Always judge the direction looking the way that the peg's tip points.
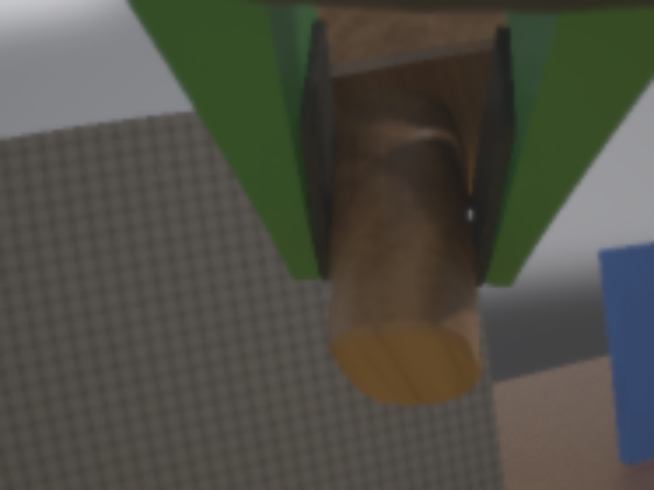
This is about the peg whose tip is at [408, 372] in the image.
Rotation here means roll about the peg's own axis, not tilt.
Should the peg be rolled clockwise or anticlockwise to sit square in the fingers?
Anticlockwise
